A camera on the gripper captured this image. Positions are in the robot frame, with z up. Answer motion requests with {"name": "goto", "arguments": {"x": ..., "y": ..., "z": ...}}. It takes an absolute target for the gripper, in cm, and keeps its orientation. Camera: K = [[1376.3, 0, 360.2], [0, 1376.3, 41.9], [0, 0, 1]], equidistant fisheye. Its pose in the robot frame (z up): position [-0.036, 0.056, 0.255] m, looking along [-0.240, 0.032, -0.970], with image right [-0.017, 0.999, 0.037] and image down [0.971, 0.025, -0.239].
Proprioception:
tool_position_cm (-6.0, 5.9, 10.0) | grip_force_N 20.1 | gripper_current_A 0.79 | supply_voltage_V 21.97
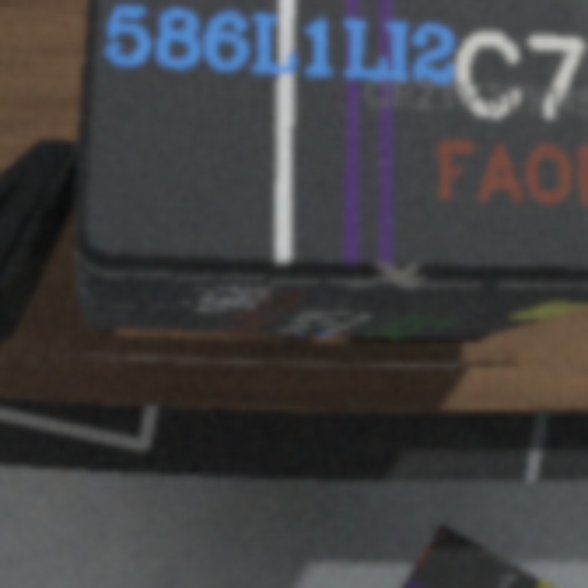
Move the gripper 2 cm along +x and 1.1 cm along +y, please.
{"name": "goto", "arguments": {"x": -4.0, "y": 7.0, "z": 10.0}}
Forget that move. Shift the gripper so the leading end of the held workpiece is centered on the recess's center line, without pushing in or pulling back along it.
{"name": "goto", "arguments": {"x": -6.0, "y": 5.9, "z": 10.0}}
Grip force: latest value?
20.1 N
